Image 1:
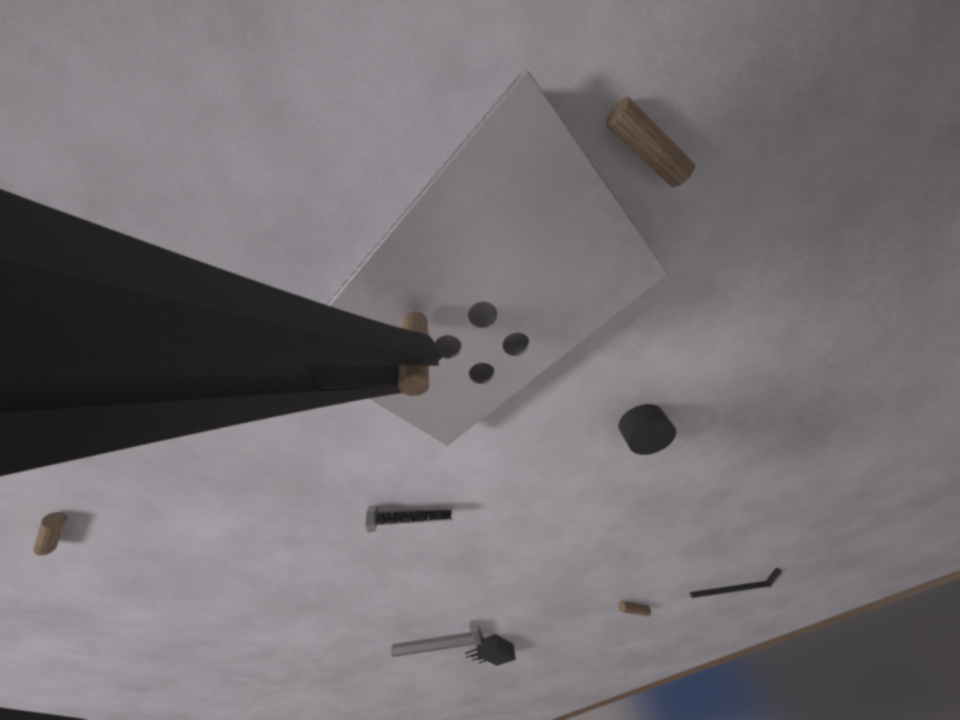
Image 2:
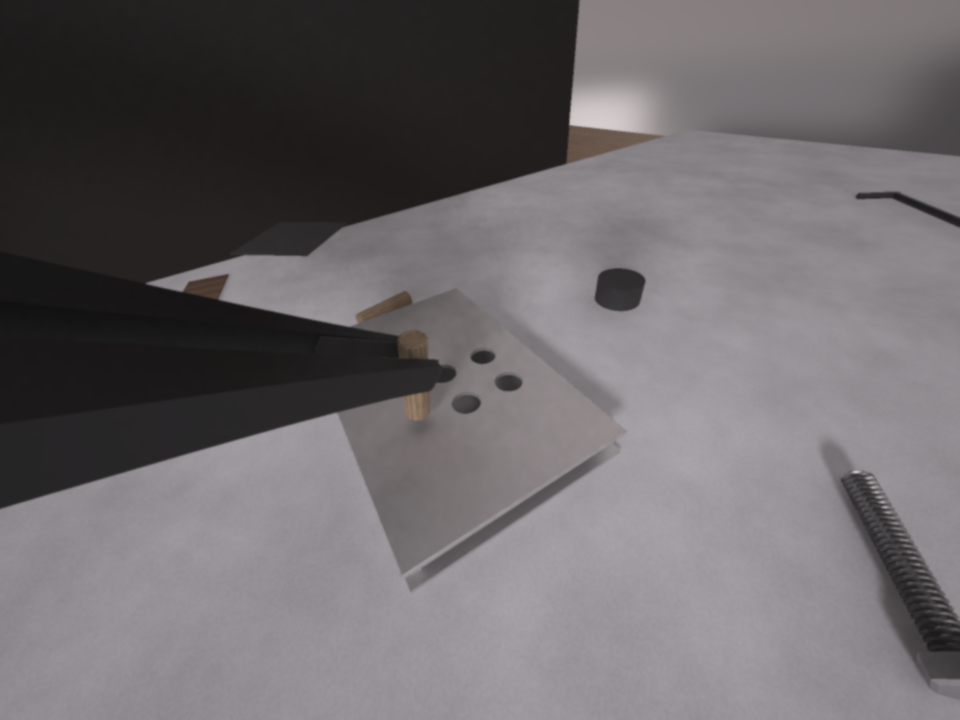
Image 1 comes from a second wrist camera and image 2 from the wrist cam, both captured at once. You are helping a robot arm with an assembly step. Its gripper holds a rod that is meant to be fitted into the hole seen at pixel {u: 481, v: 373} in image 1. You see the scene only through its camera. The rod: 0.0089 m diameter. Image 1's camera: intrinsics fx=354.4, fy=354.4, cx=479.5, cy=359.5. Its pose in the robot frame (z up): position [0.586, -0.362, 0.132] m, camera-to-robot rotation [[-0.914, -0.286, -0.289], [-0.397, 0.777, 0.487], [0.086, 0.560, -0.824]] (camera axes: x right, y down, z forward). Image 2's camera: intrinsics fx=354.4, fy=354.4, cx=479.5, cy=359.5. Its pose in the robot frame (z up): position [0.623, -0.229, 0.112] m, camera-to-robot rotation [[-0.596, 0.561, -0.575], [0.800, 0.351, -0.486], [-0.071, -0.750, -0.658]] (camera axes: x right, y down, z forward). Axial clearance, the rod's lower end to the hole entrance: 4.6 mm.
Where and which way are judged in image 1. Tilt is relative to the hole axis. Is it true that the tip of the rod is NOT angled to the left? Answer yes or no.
no
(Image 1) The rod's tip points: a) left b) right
a
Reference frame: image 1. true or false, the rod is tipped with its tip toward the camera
true
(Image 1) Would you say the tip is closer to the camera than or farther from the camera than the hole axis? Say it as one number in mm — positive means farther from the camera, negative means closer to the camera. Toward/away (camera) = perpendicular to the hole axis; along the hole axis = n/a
-28
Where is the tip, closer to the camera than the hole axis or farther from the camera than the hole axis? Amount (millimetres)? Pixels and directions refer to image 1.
closer, 28 mm
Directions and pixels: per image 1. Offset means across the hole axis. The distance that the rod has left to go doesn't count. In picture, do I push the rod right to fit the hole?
Yes
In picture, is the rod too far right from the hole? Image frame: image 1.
No
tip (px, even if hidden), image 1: (415, 321)
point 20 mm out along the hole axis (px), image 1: (486, 405)
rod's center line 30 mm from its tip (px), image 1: (414, 380)
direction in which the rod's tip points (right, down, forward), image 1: [-0.12, -0.66, 0.74]
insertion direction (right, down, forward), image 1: [-0.09, -0.56, 0.82]
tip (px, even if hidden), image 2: (417, 411)
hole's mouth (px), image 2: (508, 381)
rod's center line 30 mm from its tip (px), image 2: (413, 345)
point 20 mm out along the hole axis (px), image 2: (507, 341)
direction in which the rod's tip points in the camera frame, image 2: [-0.07, 0.75, 0.65]
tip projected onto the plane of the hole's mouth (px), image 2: (420, 419)
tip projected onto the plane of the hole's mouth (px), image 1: (416, 315)
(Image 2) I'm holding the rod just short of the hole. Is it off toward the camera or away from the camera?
It's off toward the camera.
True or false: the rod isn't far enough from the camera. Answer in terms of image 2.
True
